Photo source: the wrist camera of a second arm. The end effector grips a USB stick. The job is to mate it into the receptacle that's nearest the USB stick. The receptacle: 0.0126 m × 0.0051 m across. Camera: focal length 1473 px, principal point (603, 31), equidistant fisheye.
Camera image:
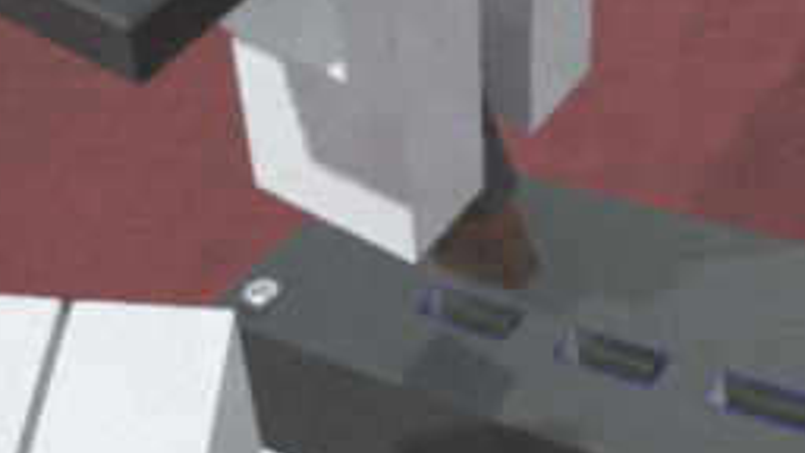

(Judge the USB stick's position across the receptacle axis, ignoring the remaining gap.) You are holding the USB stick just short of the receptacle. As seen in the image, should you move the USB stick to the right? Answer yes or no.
No
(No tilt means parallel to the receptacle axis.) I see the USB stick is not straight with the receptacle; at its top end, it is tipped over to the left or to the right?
It is tipped to the left.
